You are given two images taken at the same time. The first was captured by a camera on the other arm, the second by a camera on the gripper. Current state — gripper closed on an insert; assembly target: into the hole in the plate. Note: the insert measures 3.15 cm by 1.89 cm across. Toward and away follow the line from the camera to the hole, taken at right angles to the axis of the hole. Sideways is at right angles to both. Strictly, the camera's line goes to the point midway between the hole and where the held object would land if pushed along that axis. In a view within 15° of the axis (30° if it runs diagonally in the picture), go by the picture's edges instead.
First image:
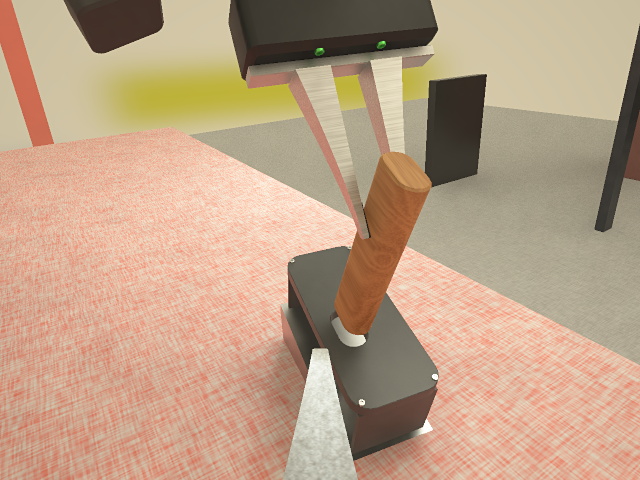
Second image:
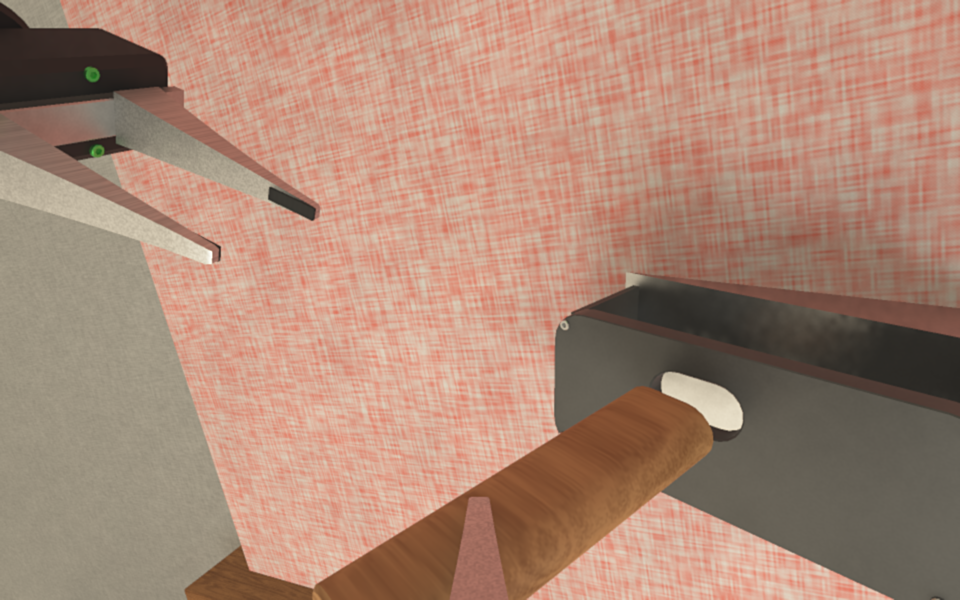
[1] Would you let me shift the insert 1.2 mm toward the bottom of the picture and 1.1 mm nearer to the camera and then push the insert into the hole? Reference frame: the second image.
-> Not yet. Tilt the insert's rear end 8° nearer to the camera, pivoting on its tip. Then make that move, and slide it straight in.
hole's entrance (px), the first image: [348, 326]
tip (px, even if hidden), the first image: [351, 315]
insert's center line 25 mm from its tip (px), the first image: [361, 290]
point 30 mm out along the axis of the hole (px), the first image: [353, 295]
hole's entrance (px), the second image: [693, 405]
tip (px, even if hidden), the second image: [669, 419]
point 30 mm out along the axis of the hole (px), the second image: [646, 442]
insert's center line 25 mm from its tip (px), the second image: [618, 454]
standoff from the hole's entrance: 12.9 mm
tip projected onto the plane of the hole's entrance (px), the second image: [688, 404]
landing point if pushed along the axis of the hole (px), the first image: [350, 328]
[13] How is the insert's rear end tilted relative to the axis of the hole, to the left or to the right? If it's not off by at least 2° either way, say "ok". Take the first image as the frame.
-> right
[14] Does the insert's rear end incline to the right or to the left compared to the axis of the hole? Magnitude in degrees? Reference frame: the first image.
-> 8° right
